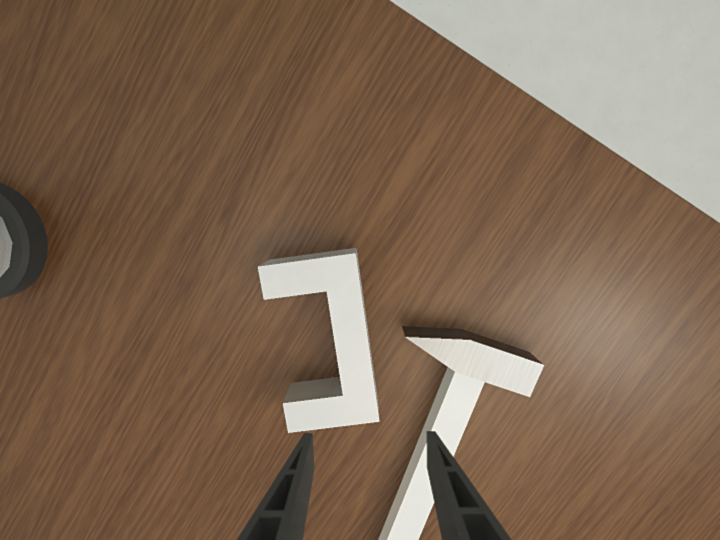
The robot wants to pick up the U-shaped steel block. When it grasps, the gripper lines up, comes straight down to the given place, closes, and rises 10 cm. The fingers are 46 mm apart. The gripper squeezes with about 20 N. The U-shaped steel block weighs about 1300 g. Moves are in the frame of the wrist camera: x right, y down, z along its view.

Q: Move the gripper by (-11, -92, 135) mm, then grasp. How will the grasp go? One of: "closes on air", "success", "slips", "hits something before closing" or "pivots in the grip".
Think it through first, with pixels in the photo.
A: Open fingertips: (319, 245) and (381, 244)
Their height above the table: 5 mm
Way in: a finger hits the U-shaped steel block at (310, 262).
Answer: hits something before closing

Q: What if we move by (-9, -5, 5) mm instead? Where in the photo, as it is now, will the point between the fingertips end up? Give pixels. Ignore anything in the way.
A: (347, 433)

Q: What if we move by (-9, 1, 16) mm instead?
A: (348, 437)

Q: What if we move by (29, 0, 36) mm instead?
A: (426, 417)

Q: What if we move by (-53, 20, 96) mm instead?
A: (283, 416)

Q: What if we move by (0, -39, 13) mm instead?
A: (369, 347)

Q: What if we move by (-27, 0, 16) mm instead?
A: (308, 434)

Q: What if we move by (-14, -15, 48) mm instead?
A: (340, 380)
